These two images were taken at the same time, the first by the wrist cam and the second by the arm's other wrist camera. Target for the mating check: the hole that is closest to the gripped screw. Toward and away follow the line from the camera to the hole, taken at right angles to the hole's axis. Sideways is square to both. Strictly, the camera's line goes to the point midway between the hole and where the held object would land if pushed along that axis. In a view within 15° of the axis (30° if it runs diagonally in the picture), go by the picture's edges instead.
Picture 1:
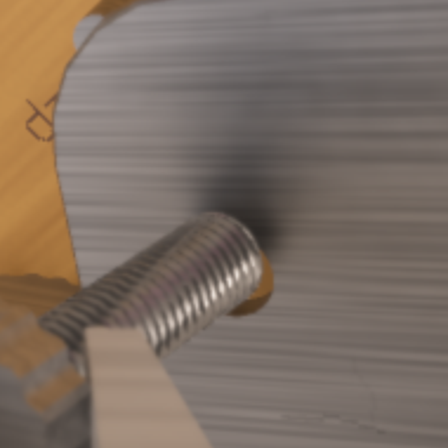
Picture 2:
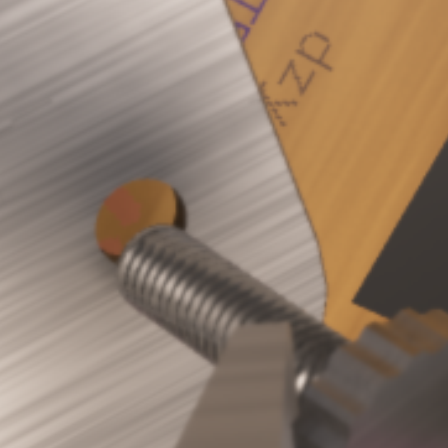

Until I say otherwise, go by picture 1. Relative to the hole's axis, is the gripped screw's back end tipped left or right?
Left
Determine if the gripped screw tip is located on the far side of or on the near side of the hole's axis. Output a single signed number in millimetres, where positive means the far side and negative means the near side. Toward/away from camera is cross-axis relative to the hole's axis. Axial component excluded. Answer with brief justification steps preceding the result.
Picture 1: tip at [223, 255], hole at [226, 273]
Picture 2: tip at [152, 264], hole at [141, 224]
Let g be the gap along the axis, d the offset away from picture 1's camera, and s the offset to the right in picture 1
s ≈ -1.0 mm
In picture 1 it looks -1.2 mm out along the axis: 0.57 g + 0.82 d = -1.2
In picture 2 it looks 3.2 mm out along the axis: 0.48 g - 0.55 d - 0.68 s = 3.2
Solving: g = 2.0 mm, d = -2.8 mm
Answer: -2.8
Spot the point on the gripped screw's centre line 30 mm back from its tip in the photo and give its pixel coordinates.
[9, 402]
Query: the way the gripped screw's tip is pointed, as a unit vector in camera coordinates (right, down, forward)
[0.64, -0.20, 0.74]
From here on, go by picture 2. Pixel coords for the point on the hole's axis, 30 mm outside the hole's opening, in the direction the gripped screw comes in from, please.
[272, 375]
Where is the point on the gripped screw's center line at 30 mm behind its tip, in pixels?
[369, 414]
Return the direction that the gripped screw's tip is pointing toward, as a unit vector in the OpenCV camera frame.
[-0.61, -0.44, 0.66]
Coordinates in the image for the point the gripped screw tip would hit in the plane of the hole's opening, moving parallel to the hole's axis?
[145, 255]
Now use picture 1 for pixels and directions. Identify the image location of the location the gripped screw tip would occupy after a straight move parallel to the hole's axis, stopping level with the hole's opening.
[230, 243]
